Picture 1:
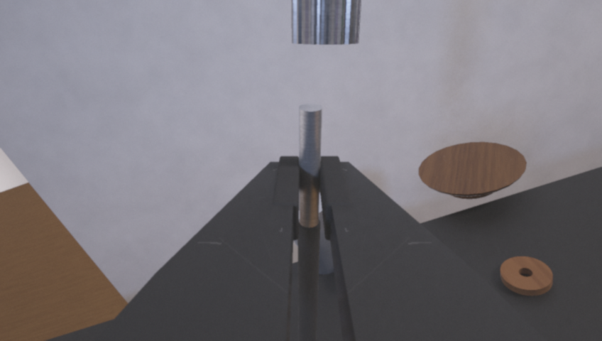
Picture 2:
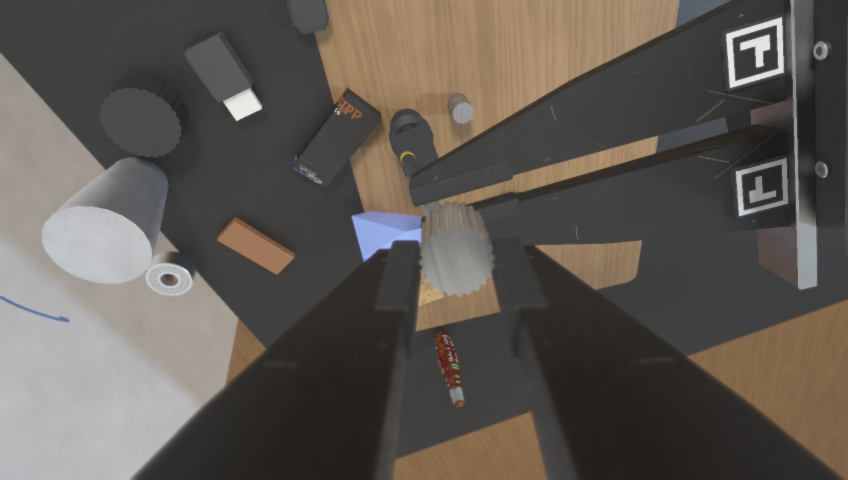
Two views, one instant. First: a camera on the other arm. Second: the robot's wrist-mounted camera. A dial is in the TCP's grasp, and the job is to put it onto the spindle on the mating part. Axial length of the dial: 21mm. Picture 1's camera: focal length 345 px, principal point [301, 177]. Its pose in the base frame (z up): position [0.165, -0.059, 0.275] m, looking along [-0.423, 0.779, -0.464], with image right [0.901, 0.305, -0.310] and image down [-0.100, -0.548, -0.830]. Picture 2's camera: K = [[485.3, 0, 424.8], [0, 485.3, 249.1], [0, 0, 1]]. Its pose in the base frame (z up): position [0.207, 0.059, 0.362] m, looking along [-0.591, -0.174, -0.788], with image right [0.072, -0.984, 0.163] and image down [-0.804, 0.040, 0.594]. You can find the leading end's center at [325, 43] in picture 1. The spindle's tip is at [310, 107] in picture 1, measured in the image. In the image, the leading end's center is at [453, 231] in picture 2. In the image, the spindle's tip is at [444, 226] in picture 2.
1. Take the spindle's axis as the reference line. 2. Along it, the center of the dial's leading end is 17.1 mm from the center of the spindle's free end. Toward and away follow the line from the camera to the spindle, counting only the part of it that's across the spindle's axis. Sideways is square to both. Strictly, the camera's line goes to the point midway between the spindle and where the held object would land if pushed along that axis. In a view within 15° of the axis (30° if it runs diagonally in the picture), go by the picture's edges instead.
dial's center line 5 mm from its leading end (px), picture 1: [325, 21]
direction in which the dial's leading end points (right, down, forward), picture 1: [0.00, 0.92, 0.40]
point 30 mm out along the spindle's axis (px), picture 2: [462, 261]
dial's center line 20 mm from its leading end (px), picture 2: [456, 261]
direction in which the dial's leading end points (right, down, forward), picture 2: [0.01, -0.36, 0.93]
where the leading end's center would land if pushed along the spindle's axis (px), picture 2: [443, 215]
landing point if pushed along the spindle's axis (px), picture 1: [322, 108]
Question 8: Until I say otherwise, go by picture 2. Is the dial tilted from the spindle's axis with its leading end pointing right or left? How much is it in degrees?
right, 7°
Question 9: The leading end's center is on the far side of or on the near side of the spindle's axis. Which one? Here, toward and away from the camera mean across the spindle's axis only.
near side
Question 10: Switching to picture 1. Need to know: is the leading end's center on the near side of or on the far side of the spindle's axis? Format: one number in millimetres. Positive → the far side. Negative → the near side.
-0.7
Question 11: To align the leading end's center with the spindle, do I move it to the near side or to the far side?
far side
